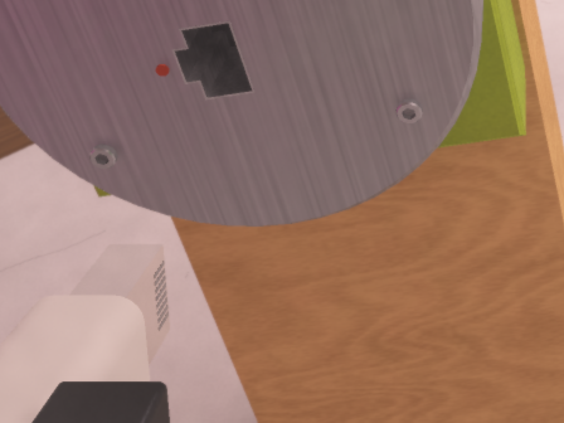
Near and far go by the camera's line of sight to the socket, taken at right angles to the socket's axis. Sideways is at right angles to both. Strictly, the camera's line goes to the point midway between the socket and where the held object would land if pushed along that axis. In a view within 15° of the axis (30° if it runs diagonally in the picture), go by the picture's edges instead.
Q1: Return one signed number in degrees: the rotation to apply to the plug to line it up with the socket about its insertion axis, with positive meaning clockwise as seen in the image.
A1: -10

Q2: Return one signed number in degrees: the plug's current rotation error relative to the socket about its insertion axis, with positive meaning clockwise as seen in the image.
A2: 10

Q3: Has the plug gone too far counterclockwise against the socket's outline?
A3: No

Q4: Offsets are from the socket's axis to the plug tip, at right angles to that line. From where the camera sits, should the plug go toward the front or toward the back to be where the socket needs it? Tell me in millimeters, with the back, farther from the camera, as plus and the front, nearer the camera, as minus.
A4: -8.9 mm

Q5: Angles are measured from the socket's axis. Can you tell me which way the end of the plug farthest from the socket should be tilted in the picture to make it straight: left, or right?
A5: Right

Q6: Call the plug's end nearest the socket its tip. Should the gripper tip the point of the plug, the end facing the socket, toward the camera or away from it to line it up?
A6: Toward the camera
